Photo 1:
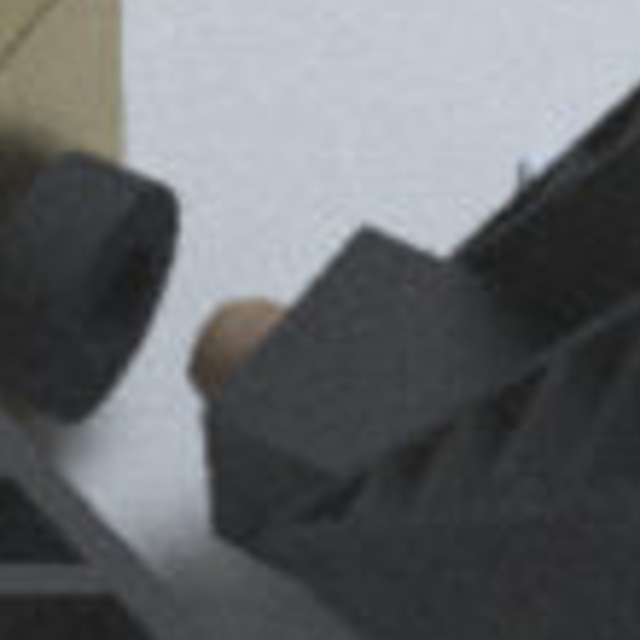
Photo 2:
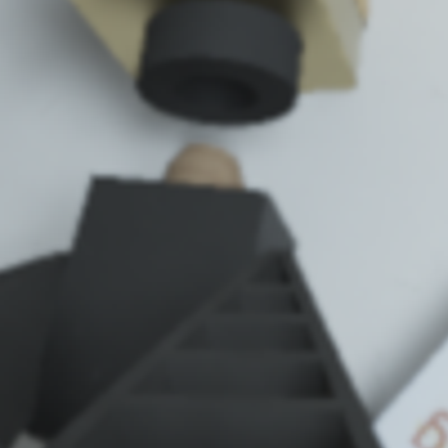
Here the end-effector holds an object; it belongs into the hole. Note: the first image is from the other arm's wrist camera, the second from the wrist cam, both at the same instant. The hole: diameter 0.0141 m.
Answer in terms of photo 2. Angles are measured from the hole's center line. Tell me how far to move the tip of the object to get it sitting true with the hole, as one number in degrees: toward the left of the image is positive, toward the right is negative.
8°

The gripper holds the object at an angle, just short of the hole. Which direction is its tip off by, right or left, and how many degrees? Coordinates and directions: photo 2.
Right, 8 degrees

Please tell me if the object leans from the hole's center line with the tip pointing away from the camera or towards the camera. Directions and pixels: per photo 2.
away

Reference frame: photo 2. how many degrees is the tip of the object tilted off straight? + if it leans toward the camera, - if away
-3°

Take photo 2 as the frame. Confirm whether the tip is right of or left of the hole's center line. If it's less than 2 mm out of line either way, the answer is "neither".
neither

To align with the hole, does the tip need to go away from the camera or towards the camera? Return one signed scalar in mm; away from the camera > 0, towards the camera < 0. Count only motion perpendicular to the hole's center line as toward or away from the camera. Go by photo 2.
+0.3
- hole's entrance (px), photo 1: (118, 305)
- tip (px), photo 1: (214, 343)
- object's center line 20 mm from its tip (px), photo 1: (377, 422)
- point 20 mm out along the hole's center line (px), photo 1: (287, 378)
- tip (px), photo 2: (210, 157)
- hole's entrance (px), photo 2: (216, 94)
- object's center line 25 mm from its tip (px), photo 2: (173, 304)
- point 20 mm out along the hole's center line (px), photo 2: (203, 209)
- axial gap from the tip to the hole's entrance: 11.3 mm
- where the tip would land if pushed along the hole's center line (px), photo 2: (217, 93)
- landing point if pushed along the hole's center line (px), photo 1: (119, 302)

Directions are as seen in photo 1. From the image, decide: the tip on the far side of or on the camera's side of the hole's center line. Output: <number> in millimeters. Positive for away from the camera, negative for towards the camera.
0.0
